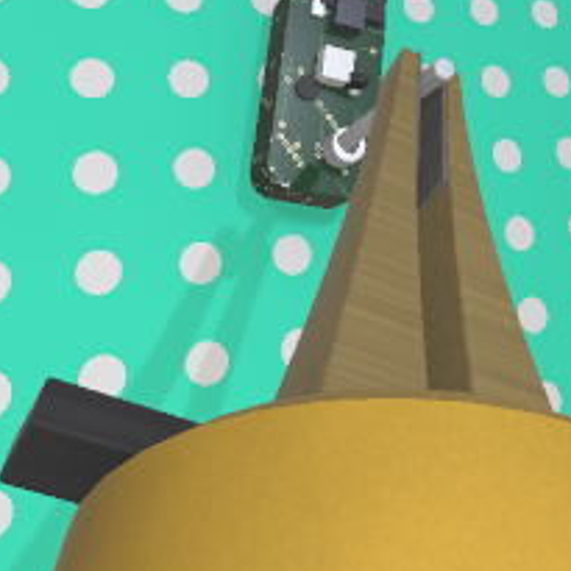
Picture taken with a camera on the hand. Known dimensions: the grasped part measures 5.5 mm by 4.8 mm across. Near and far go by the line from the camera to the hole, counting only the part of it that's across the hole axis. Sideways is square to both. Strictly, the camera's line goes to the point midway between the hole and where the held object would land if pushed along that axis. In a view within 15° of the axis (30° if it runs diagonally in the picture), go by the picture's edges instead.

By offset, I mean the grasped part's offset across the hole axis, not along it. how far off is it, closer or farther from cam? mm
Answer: closer, 4.9 mm

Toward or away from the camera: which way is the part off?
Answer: Toward the camera

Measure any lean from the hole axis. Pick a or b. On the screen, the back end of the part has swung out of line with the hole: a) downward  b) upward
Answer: b

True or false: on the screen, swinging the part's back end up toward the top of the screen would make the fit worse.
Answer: True

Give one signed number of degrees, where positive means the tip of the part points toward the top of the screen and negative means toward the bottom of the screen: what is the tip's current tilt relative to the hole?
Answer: -2
